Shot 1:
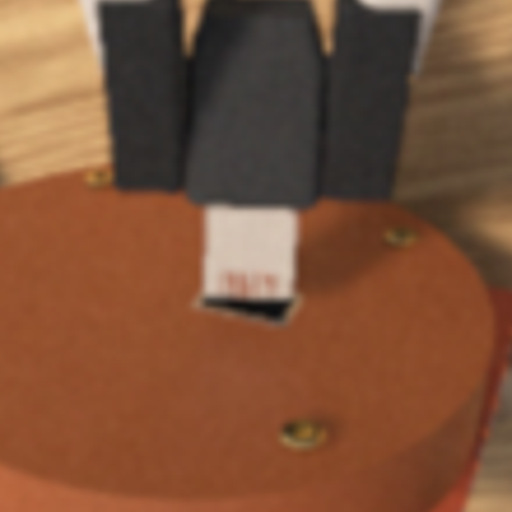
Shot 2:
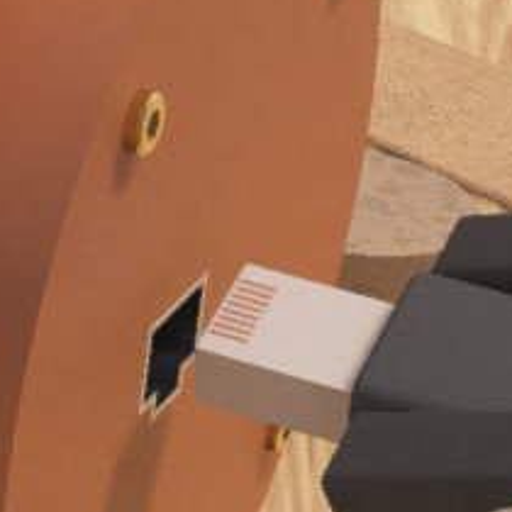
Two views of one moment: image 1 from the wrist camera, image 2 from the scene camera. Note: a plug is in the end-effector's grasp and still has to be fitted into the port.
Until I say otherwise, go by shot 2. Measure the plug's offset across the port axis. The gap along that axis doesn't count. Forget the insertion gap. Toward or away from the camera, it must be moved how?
Away from the camera
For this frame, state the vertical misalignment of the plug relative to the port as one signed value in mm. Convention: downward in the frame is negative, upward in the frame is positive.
+2.1 mm
